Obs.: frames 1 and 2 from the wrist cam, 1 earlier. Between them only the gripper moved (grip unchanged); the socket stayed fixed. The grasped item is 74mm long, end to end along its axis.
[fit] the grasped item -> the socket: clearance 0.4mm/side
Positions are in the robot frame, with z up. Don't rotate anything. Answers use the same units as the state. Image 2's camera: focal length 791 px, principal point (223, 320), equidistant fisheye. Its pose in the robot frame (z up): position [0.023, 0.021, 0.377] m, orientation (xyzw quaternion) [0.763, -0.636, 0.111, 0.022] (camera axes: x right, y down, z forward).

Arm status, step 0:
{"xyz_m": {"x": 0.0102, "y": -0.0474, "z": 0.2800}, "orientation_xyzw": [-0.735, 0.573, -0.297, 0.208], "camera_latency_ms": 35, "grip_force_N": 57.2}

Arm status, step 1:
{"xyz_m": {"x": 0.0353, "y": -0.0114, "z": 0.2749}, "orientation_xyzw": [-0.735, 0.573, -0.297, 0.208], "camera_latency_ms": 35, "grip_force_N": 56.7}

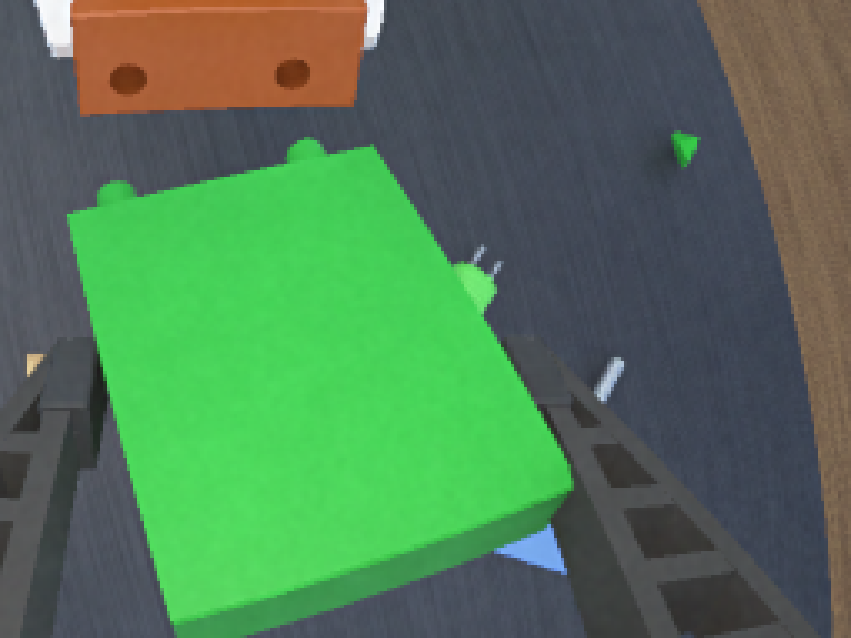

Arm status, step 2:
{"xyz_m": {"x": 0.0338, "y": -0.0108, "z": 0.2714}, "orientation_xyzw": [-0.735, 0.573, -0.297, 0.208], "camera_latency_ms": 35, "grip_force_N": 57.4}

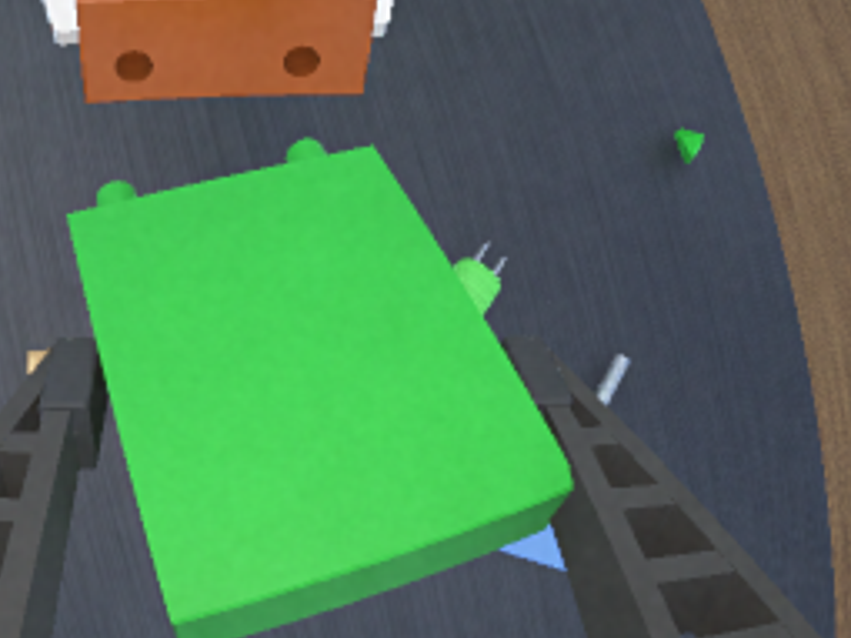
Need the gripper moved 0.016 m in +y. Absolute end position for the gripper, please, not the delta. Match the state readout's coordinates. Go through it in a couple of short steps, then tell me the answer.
Now at {"x": 0.0338, "y": -0.0108, "z": 0.2714}
Move by {"x": 0.0000, "y": 0.0160, "z": 0.0000}
x: 0.0338 + 0.0000 = 0.0338
y: -0.0108 + 0.0160 = 0.0052
z: 0.2714 + 0.0000 = 0.2714
Answer: {"x": 0.0338, "y": 0.0052, "z": 0.2714}

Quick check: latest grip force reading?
57.4 N
